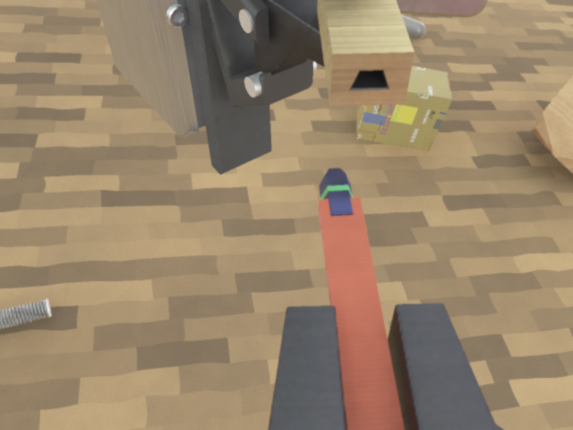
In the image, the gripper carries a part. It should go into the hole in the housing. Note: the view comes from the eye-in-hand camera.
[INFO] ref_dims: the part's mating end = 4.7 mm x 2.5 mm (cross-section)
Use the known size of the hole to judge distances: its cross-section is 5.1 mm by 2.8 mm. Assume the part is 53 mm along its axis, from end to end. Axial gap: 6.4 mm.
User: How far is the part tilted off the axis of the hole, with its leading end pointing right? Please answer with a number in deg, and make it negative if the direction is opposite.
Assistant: -1

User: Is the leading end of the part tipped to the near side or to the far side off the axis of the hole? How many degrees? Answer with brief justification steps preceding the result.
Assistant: If it were straight, the part would be seen about 43° from end-on
It's seen about 48° from end-on
Its tail end leans 48 - 43 = 5° to the far side, so its leading end points to the near side
So: 5 degrees to the near side

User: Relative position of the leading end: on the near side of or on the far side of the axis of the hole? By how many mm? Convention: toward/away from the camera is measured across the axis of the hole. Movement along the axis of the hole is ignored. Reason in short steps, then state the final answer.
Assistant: Leading end at x=334, y=171, hole at x=370, y=80
Gap along the axis ≈ 6.4 mm
Pushed straight in, it lands at x=330, y=143
Its miss has a component of 53.9 px to the far side
Scale that way ≈ 5.54 px/mm
Offset = 53.9 / 5.54 = 9.7 mm
So: 9.7 mm to the far side

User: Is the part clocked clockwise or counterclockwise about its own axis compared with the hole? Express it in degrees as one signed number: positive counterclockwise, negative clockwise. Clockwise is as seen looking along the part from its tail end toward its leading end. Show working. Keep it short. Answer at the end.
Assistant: Across its leading end, its midline runs from x=325, y=171 to x=342, y=171
Matched to the hole, that would run from x=325, y=171 to x=342, y=171
So it's rolled about 0°
So: 0
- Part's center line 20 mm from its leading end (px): x=353, y=292
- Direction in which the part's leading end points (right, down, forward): [-0.07, -0.79, 0.61]
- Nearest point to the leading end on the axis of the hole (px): x=376, y=107
